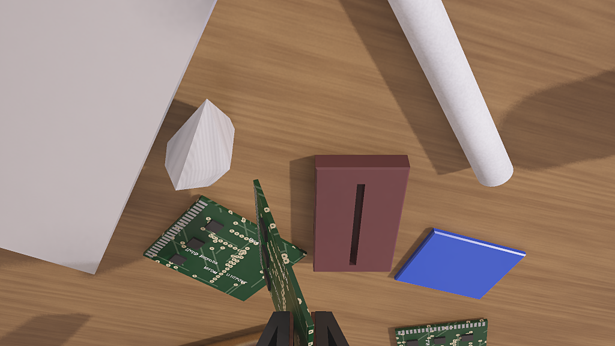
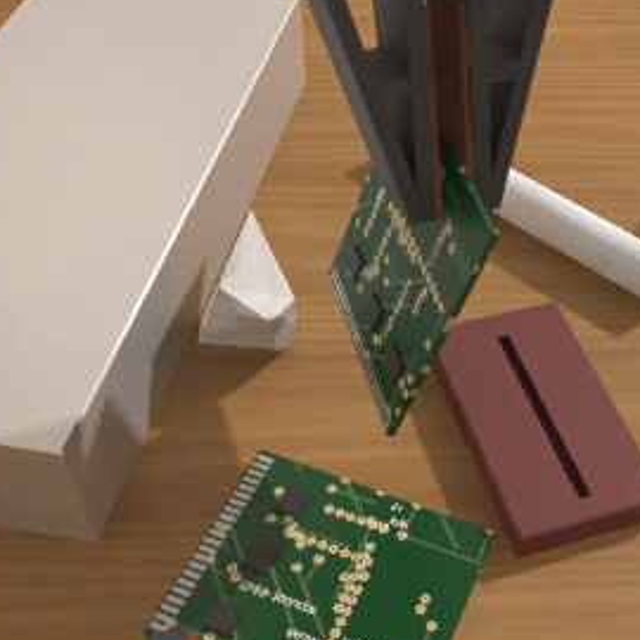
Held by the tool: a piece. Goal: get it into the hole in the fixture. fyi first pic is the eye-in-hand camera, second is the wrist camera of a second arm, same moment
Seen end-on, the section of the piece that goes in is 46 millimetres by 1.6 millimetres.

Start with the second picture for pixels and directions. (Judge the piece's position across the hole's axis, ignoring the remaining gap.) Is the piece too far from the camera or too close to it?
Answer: Too far from the camera, by 2 mm.
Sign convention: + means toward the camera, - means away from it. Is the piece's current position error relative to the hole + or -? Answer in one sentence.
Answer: The error is -.
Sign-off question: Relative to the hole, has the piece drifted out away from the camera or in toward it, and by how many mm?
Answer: Out away from the camera, 2 mm
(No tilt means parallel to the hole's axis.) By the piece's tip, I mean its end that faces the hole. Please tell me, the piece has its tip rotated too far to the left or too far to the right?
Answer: Too far to the left.
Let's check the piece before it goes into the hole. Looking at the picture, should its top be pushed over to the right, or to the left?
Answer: Left
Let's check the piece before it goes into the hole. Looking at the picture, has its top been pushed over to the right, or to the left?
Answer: Right
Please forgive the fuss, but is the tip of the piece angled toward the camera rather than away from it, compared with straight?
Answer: Yes
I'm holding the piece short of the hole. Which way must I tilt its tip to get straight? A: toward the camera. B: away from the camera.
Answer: B
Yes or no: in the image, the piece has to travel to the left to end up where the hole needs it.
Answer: No
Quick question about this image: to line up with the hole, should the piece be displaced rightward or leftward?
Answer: It should be displaced rightward.
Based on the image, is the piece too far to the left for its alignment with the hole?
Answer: Yes
